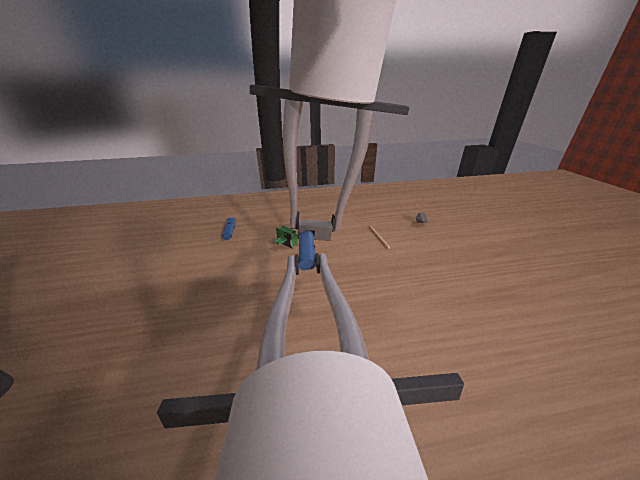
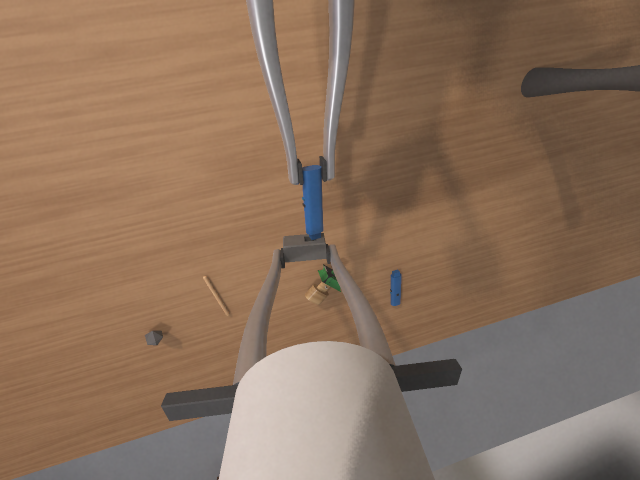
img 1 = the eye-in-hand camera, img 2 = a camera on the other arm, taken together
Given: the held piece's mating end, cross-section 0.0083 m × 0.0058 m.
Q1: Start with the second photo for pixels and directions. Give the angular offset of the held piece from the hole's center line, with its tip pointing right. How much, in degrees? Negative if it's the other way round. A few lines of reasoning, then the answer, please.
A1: Tip at [315, 237]
50 mm back along its center line: [311, 178]
If it were straight, that would be at [311, 178]
The difference has a component of 0.2 px right
At about 1.43 px/mm, that's 0.2 / 1.43 = 0.1 mm
Its rear end leans asin(0.1 / 50) = 0° that way
Answer: 0
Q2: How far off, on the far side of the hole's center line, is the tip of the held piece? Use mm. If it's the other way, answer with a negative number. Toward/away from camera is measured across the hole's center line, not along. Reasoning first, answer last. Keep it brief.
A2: The second photo: tip at [315, 237], hole at [310, 238]
The first photo: tip at [305, 233], hole at [309, 233]
Let g be the gap along the axis, d the offset away from the second photo's camera, and s the offset to the right in the second photo
s ≈ 3.8 mm
In the second photo it looks 0.6 mm out along the axis: 0.82 g + 0.58 d - 0.01 s = 0.6
In the first photo it looks 0.0 mm out along the axis: 0.42 g + 0.89 d - 0.2 s = 0.0
Solving: g = 0.3 mm, d = 0.7 mm
Answer: 0.7
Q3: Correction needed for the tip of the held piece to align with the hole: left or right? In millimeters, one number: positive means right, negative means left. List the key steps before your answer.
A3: Tip at [315, 237], hole at [310, 238]
Gap along the axis ≈ 0.2 mm
Pushed straight in, it lands at [315, 237]
Its miss has a component of 4.7 px right
Scale that way ≈ 1.24 px/mm
Offset = 4.7 / 1.24 = 3.8 mm
Answer: -3.8
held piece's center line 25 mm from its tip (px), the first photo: [306, 245]
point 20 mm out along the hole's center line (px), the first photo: [310, 242]
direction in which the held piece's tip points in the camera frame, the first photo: [-0.07, -0.46, 0.89]
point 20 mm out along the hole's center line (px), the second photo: [308, 217]
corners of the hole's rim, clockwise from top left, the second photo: [304, 236], [315, 235], [316, 240], [304, 241]
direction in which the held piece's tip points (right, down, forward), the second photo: [0.03, 0.82, 0.57]
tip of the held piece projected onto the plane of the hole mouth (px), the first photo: [305, 233]
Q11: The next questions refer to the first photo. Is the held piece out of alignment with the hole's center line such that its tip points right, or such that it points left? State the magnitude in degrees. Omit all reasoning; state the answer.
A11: 0°
